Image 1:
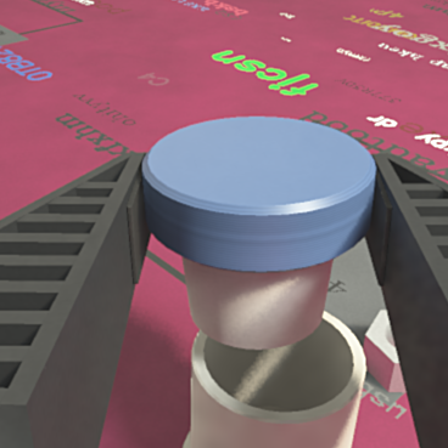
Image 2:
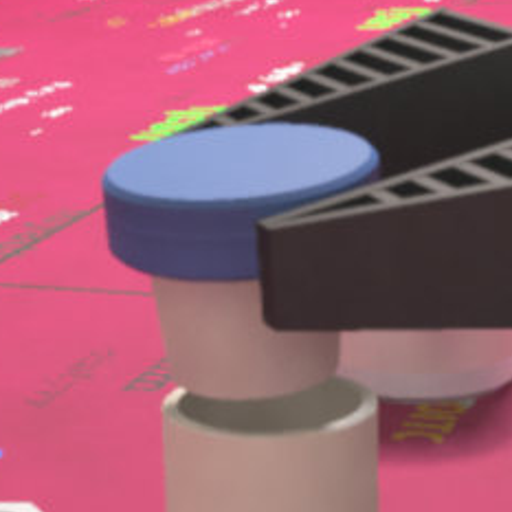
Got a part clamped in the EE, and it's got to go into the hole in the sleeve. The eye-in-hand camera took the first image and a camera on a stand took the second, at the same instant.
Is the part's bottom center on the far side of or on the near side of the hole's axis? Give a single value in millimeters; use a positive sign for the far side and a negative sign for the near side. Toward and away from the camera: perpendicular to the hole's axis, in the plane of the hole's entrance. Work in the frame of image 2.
-6.0

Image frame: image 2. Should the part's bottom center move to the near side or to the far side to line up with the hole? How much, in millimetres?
Far side, 6.0 mm

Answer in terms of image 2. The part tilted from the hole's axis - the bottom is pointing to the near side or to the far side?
Far side

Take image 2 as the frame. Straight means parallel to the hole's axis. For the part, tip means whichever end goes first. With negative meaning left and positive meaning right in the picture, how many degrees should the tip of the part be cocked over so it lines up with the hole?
-3°

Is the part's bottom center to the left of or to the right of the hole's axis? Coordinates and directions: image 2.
Left
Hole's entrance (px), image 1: (278, 353)
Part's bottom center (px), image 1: (256, 306)
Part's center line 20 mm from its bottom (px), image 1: (257, 213)
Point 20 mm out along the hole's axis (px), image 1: (287, 268)
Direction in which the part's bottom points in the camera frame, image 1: [0.00, 0.89, 0.45]
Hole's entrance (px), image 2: (269, 401)
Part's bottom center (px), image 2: (254, 366)
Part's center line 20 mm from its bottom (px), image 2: (244, 236)
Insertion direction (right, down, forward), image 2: [0.04, 0.93, 0.37]
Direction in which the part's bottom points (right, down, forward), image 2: [0.09, 0.90, 0.43]
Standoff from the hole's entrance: 7.5 mm
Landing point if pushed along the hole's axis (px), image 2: (255, 414)
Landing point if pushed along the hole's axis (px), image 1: (254, 335)

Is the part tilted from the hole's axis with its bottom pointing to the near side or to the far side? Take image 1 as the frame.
Near side

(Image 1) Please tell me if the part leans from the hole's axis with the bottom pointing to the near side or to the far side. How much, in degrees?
Near side, 4°

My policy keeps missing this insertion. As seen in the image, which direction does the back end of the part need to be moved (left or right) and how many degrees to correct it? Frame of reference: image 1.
Right, 3 degrees

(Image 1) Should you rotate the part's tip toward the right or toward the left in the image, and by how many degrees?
Toward the left, 3°

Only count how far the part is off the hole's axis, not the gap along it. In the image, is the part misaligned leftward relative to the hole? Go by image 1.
Yes

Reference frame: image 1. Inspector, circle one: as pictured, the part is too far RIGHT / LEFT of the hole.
Left
